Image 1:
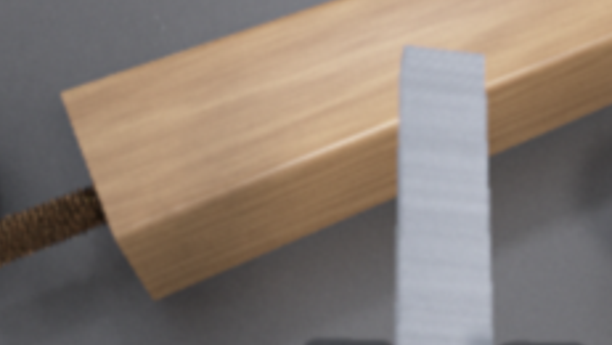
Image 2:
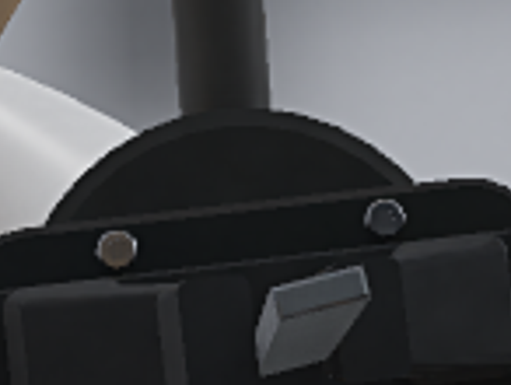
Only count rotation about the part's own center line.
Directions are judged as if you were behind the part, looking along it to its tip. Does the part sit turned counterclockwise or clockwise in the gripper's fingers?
clockwise

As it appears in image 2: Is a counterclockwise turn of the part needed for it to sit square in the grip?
no

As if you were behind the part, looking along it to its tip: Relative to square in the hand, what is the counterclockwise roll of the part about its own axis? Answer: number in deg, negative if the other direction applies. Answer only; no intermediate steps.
-7.7
